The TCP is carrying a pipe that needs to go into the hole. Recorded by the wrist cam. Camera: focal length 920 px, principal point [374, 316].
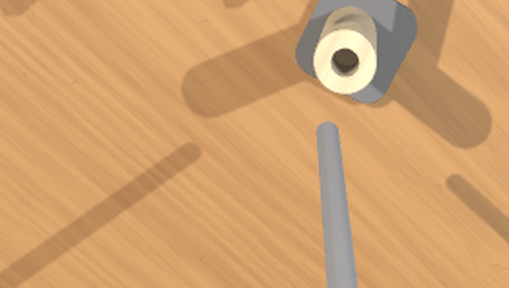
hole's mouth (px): [345, 62]
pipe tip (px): [327, 132]
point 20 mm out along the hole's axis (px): [342, 75]
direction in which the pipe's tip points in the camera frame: [-0.08, -0.55, 0.83]
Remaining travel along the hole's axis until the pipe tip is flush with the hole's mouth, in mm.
Can't tell exactly from nearly end-on: roughly 0 to 23 mm. A look from the side would help.
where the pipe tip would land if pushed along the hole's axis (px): [328, 130]
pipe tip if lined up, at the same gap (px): [344, 64]
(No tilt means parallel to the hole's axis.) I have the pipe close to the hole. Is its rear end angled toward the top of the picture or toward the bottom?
Bottom
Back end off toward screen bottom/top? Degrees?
Toward screen bottom, 8°
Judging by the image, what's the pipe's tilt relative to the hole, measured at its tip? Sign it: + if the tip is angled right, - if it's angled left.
-5°
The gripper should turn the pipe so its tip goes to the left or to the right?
So the tip goes to the right.
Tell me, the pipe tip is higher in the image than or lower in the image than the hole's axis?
lower
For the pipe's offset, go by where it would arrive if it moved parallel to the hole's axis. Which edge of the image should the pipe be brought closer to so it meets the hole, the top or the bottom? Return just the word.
top
